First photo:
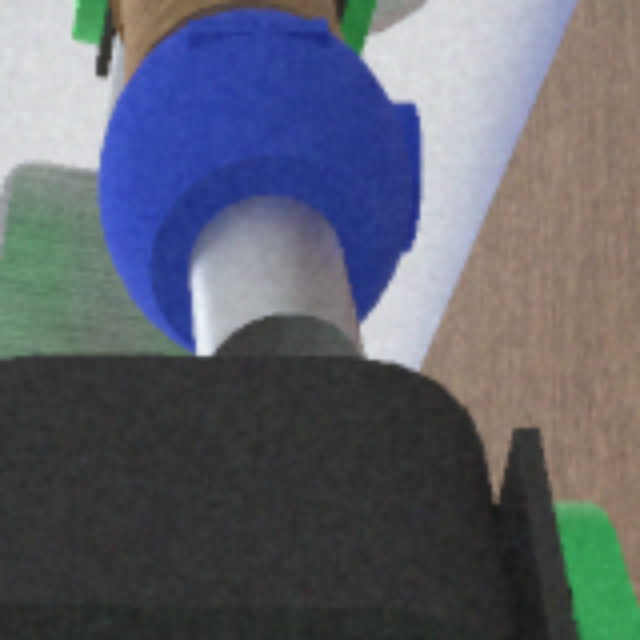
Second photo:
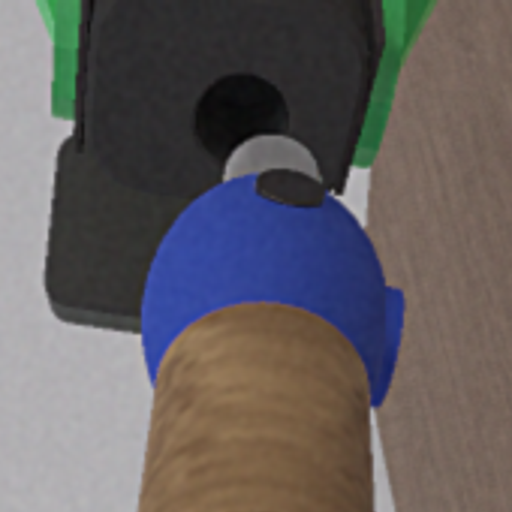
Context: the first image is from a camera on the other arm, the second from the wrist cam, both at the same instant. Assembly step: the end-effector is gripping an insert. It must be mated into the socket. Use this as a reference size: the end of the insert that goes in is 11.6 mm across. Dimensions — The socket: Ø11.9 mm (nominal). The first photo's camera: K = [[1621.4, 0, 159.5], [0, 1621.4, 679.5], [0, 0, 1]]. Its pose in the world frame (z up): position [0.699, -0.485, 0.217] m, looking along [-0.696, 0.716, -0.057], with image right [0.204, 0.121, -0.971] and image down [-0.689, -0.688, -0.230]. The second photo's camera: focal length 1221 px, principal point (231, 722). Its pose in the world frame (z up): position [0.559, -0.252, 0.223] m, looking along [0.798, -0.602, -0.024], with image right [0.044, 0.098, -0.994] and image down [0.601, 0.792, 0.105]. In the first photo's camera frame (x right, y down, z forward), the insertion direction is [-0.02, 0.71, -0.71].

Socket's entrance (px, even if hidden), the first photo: (237, 508)
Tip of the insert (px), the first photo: (284, 385)
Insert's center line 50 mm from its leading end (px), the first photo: (238, 92)
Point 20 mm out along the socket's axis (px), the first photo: (234, 329)
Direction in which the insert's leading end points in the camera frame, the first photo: [0.03, 0.67, -0.74]
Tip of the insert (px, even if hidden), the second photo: (271, 182)
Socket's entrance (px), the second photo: (242, 123)
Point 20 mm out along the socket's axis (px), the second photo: (243, 209)
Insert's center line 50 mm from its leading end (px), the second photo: (260, 436)
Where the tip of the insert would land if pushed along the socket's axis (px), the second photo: (269, 121)
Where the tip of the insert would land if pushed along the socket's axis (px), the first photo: (291, 519)

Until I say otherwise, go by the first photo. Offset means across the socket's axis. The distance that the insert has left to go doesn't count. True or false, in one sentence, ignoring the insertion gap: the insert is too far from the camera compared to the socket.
True, it is too far from the camera.

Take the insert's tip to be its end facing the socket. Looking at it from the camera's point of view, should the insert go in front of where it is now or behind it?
front

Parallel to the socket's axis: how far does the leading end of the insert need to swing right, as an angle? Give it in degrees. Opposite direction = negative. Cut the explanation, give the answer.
-3

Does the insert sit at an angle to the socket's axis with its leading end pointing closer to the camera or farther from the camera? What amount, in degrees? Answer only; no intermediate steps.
Closer, 3 degrees

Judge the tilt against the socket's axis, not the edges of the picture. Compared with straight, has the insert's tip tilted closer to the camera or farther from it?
Closer to the camera.

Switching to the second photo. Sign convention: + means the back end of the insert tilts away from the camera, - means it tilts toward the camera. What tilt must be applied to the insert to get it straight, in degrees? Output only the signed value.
+4
